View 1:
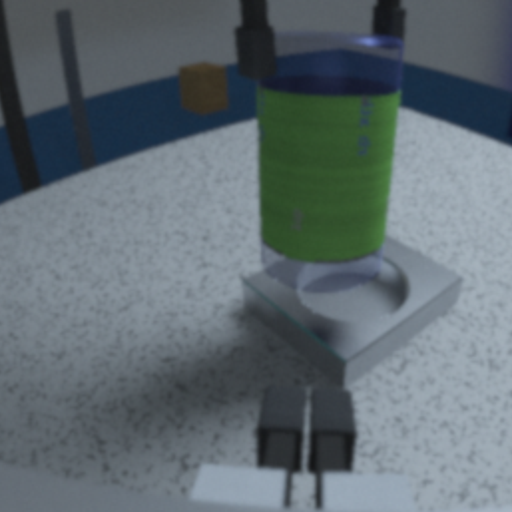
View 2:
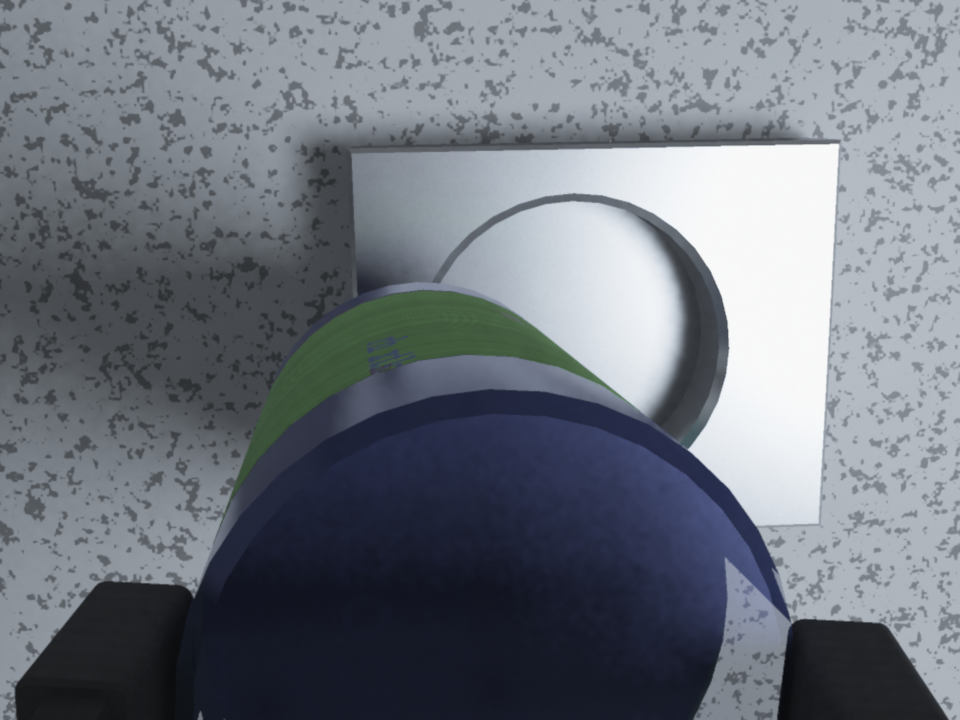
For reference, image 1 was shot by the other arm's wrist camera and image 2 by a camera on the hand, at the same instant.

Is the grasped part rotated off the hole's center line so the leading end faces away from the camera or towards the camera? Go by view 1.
towards
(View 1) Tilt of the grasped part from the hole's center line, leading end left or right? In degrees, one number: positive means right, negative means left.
0
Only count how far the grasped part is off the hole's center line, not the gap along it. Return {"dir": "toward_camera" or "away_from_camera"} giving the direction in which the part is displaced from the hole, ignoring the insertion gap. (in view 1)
{"dir": "toward_camera"}
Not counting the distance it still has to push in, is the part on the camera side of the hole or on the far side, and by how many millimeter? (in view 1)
On the camera side, 31.6 mm.
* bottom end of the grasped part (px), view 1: (321, 261)
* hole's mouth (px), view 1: (351, 281)
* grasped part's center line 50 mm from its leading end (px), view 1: (325, 169)
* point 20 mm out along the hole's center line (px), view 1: (354, 255)
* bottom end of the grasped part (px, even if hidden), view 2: (421, 437)
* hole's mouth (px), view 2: (573, 353)
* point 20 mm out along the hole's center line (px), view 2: (586, 372)
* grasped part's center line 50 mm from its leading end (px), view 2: (443, 513)
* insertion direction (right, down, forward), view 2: [-0.05, -0.22, 0.97]
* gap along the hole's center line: 36.5 mm
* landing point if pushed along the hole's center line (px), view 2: (421, 392)
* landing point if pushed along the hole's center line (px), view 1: (319, 313)
